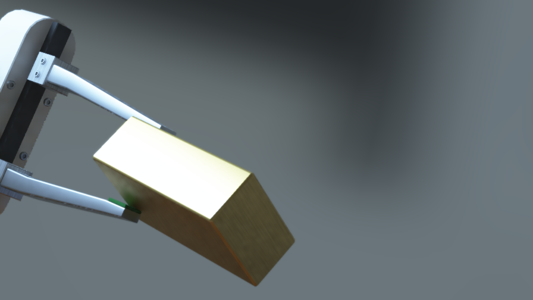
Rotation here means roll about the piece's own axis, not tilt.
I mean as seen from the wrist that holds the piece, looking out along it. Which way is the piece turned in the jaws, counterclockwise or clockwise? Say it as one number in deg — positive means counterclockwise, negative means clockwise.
23

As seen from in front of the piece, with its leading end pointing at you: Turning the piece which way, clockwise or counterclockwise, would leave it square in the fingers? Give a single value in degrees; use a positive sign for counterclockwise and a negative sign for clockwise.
23

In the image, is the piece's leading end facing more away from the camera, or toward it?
Toward

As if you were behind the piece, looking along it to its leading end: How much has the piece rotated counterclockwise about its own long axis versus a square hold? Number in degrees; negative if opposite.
23

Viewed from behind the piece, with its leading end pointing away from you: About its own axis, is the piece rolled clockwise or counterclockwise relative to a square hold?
Counterclockwise
